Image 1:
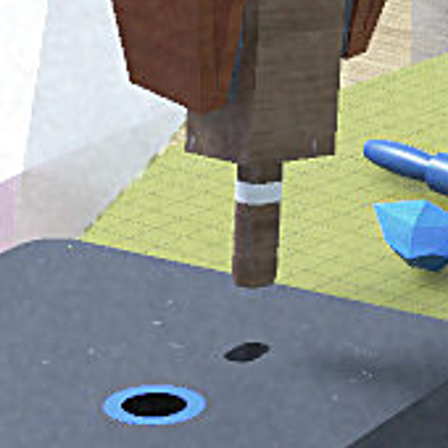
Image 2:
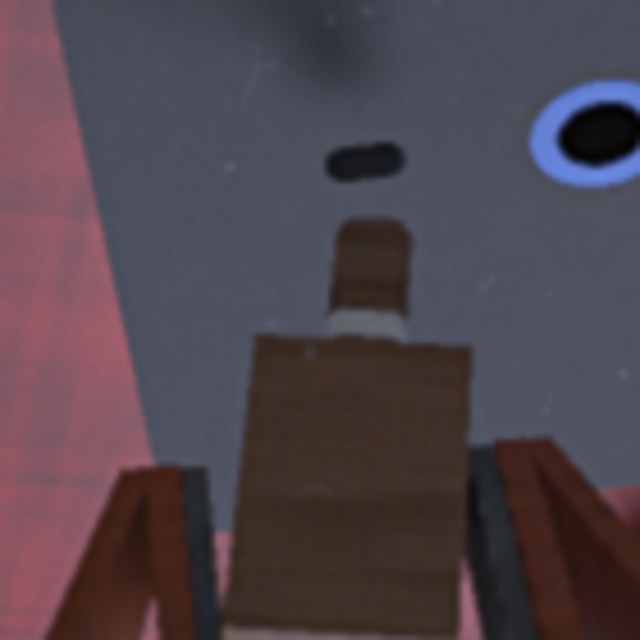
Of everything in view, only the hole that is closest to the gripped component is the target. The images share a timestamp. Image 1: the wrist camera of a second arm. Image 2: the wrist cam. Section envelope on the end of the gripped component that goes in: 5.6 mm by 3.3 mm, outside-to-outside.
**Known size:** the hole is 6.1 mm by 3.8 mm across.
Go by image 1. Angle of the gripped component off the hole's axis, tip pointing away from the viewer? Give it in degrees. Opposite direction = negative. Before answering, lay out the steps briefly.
If it were straight, the gripped component would be seen about 70° from end-on
It's seen about 77° from end-on
Its back end leans 77 - 70 = 7° away from the viewer, so its tip points toward the viewer
=> -7
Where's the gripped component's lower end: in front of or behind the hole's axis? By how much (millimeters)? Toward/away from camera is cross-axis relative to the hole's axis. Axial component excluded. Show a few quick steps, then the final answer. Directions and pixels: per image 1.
Image 1: tip at (253, 284), hole at (247, 352)
Image 2: tip at (374, 230), hole at (364, 162)
Let g be the gap along the axis, d the offset away from image 1's camera, and s the offset to the right in image 1
s ≈ 1.0 mm
In image 1 it looks 7.4 mm out along the axis: 0.93 g + 0.37 d = 7.4
In image 2 it looks 0.1 mm across the axis (right is positive): -0.84 d - 0.54 s = 0.1
Solving: g = 8.3 mm, d = -0.8 mm
=> 0.8 mm in front
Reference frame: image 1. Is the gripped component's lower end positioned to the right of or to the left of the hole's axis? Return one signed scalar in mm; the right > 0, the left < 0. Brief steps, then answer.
Tip at (253, 284), hole at (247, 352)
Gap along the axis ≈ 8.3 mm
Pushed straight in, it lands at (256, 354)
Its miss has a component of 9.1 px to the right
Scale that way ≈ 9.03 px/mm
Offset = 9.1 / 9.03 = 1.0 mm
=> +1.0
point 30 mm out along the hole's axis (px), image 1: (237, 86)
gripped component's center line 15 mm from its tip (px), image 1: (261, 147)
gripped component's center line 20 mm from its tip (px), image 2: (357, 446)
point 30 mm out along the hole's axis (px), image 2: (406, 476)
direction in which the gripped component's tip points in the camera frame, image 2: [0.07, -0.79, 0.61]
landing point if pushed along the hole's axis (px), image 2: (364, 150)
